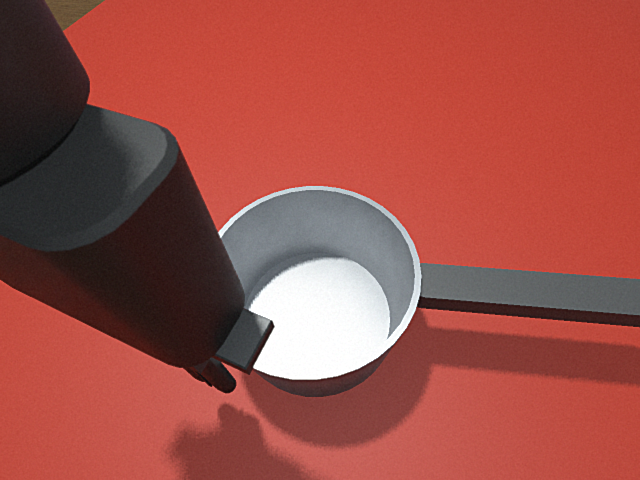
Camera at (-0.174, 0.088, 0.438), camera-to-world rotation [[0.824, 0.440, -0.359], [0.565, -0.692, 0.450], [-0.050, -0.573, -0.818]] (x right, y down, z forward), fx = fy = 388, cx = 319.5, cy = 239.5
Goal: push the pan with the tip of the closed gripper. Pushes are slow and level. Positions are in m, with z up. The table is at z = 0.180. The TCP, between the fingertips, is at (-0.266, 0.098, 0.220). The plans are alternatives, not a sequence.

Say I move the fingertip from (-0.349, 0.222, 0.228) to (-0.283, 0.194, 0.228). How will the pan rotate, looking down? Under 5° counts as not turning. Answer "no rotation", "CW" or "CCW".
no rotation

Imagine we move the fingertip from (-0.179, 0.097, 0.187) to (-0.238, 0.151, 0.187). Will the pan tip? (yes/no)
no

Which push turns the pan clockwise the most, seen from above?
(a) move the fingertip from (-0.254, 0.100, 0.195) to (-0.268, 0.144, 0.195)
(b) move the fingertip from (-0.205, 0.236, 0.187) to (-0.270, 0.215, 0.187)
(a)

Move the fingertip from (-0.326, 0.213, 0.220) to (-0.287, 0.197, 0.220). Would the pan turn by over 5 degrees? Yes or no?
No
